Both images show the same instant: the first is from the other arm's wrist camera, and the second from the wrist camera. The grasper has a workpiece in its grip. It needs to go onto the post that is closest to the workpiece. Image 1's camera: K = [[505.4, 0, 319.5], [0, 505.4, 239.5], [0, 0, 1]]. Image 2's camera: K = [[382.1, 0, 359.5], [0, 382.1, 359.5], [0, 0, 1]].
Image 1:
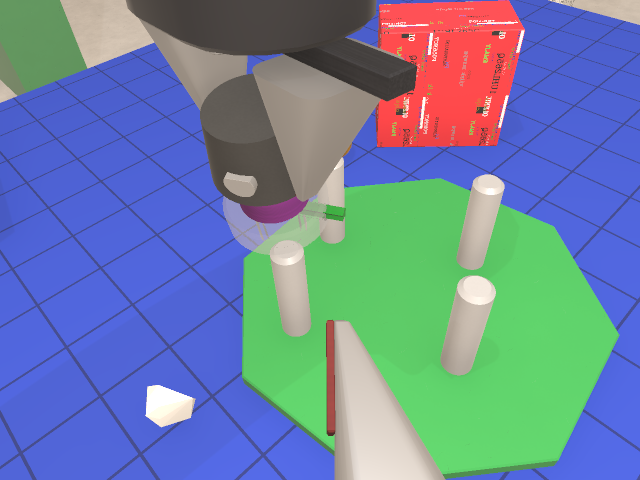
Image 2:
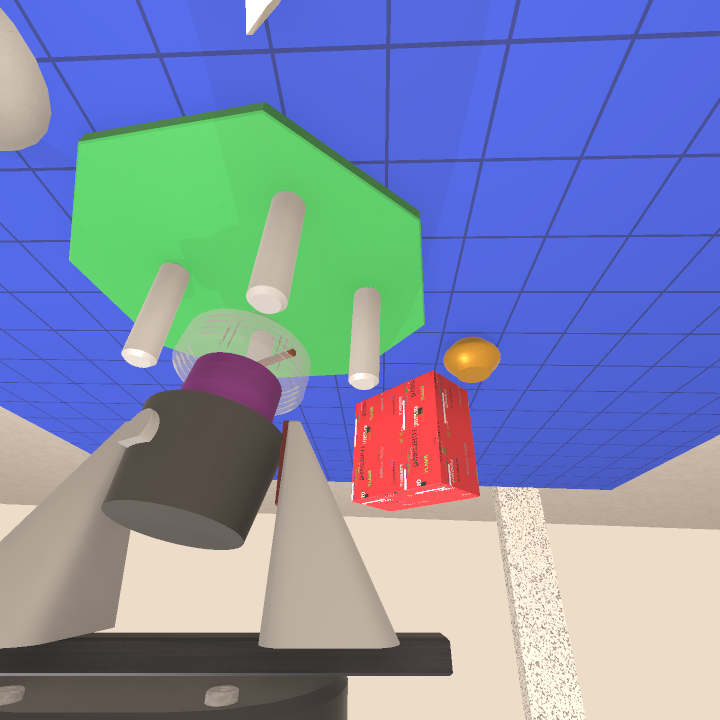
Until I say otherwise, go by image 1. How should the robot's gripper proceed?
Swing the workpiece's rear end 4 deg right and 9 deg farther from the camera, pivoting on its leading end. Then guide it straight on.
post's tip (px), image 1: (286,249)
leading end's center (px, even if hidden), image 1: (283,227)
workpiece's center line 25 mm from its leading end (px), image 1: (272,187)
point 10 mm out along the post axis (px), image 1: (283,232)
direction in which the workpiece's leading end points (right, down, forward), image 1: [0.10, 0.57, 0.82]
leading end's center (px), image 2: (259,333)
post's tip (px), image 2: (266,304)
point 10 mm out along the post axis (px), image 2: (260,327)
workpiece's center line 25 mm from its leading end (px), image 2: (233,394)
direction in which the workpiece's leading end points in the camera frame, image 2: [0.13, -0.75, 0.65]
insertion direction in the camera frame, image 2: [0.04, -0.84, 0.54]
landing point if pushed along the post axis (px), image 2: (266,304)
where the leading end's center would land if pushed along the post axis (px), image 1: (286,249)

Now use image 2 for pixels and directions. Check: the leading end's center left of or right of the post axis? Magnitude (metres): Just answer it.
0.0000 m

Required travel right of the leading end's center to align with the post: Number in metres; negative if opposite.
0.0000
